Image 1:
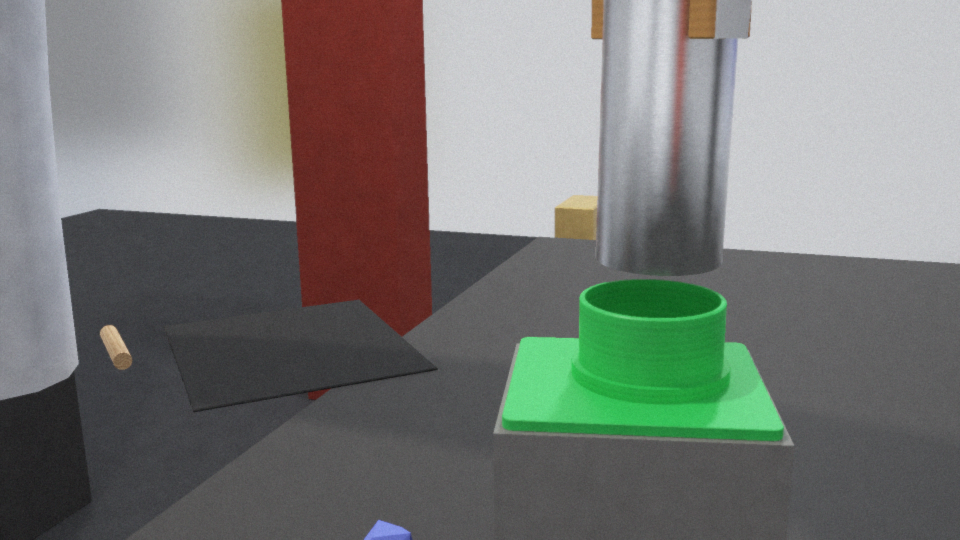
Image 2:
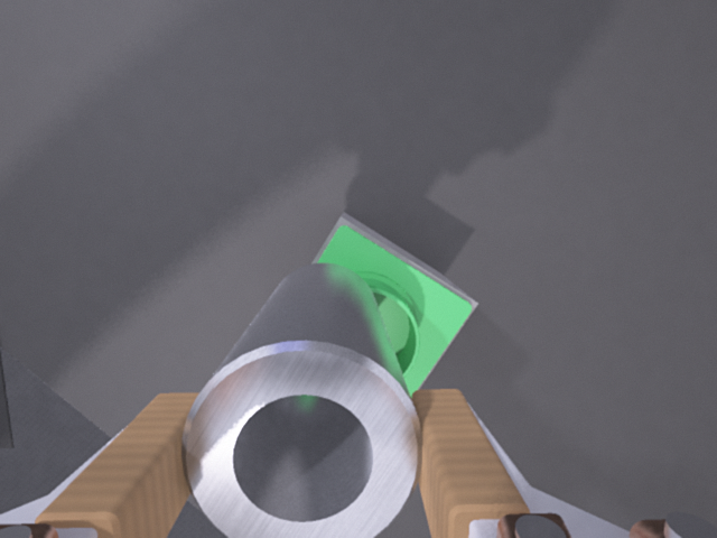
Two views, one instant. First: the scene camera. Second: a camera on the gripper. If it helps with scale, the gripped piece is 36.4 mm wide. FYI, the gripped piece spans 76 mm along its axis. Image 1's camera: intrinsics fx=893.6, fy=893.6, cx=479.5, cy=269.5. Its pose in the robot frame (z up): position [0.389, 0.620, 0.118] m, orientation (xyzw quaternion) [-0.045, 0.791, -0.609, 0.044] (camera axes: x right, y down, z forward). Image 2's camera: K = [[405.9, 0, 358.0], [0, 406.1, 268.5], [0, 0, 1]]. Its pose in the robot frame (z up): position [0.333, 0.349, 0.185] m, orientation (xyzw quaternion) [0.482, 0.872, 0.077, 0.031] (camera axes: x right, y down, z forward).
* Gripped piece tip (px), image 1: (658, 258)
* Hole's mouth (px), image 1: (652, 297)
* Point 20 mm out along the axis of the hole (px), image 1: (654, 226)
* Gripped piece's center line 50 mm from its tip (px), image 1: (667, 84)
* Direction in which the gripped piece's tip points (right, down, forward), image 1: [0.01, 0.96, 0.28]
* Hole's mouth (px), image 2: (364, 342)
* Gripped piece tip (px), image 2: (323, 316)
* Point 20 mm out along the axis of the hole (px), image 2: (366, 365)
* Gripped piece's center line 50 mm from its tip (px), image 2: (314, 383)
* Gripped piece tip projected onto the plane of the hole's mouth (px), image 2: (324, 311)
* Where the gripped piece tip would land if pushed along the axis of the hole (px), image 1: (657, 280)
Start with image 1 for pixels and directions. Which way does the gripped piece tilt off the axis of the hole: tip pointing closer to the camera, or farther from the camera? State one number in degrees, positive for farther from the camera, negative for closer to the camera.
+1
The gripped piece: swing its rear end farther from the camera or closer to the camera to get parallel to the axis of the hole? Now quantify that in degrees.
Farther, 1 deg
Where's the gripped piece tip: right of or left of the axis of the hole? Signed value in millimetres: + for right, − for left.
+1.2
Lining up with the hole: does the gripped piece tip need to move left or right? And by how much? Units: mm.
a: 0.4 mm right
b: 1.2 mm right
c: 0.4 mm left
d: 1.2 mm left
d
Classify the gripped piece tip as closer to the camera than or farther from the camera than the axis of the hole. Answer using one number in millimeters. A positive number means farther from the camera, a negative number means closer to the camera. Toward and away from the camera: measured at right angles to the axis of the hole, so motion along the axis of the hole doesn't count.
+17.9
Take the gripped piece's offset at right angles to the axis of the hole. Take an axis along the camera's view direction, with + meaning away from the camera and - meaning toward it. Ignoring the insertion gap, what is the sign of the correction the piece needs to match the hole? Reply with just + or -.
-
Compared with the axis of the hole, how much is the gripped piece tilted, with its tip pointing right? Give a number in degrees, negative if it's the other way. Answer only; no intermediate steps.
-1
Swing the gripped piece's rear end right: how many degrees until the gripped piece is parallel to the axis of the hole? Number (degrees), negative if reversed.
-1
